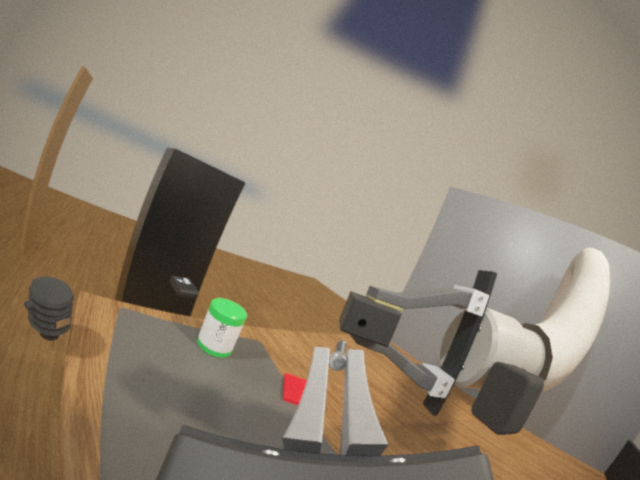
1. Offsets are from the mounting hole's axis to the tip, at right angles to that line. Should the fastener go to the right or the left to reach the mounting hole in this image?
The right
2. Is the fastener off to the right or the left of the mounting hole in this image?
The left
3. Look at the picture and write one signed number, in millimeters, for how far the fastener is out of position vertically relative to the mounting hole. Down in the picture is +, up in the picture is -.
+4.4 mm
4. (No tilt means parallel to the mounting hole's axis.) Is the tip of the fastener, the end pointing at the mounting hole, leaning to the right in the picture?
Yes
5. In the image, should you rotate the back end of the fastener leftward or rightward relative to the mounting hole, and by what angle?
Rightward, 5.0°
